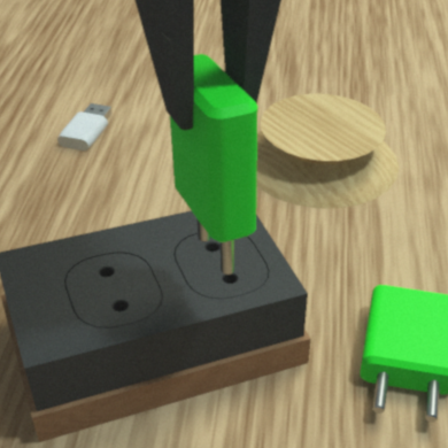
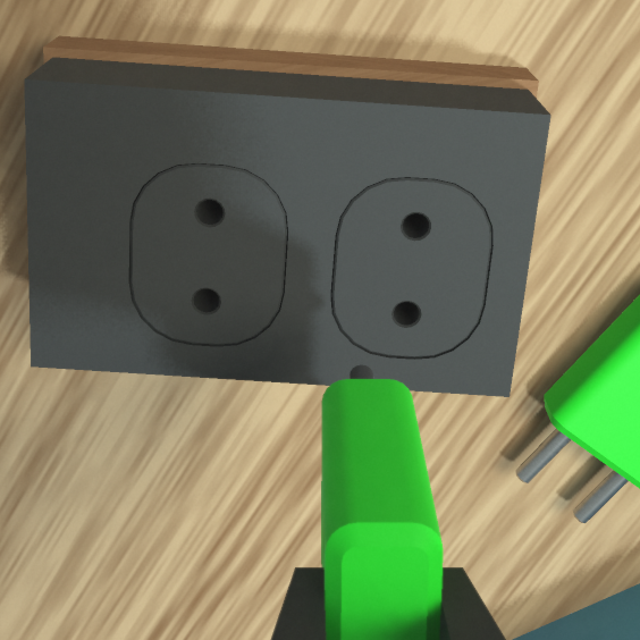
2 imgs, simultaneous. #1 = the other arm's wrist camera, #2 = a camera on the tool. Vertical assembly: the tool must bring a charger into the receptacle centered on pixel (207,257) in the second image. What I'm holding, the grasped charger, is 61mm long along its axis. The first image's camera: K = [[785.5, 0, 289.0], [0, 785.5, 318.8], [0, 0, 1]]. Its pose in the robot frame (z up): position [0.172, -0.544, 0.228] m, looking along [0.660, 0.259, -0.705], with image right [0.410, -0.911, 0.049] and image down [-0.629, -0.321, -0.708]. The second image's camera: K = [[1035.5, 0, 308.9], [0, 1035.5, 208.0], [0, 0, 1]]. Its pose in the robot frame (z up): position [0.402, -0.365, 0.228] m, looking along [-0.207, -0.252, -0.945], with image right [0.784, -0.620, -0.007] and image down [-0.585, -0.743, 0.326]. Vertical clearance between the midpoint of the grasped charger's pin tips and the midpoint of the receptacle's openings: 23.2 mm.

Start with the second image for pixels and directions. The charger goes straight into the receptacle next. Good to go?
No. Swing the charger's rear end 2° away from the viewer, pivoting on its tip. Twist it 4° clockwise, as seen from its rear end. Shift the charger 31 mm to the left and 21 mm toward the viewer. Then push it straight in.
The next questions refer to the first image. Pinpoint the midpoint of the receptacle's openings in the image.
[113, 288]
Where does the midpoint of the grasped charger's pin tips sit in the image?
[215, 254]
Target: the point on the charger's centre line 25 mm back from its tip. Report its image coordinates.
[213, 190]
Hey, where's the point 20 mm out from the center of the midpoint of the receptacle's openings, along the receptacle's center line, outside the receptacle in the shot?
[106, 244]
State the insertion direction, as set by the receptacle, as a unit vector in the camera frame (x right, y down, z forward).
[-0.05, 0.71, 0.70]
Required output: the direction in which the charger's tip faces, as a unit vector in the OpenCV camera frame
[-0.04, 0.73, 0.68]
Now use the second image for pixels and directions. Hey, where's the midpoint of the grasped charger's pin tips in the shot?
[360, 421]
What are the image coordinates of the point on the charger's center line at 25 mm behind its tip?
[367, 496]
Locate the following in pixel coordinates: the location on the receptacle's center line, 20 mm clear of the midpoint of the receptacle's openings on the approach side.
[196, 298]
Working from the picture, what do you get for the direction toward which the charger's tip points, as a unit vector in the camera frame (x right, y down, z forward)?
[0.00, -0.29, 0.96]
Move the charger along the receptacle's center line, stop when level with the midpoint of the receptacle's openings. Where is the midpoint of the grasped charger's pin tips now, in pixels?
[356, 362]
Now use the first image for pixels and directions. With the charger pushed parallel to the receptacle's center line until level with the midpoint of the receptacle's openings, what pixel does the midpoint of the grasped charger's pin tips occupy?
[216, 305]
